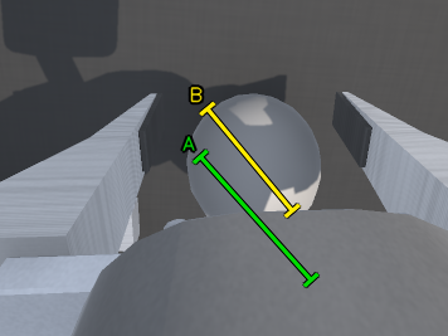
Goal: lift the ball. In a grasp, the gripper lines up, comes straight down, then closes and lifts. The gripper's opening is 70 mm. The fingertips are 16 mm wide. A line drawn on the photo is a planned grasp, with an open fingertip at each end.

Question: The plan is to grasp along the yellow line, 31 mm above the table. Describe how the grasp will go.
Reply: It's held firmly, and lifts cleanly.
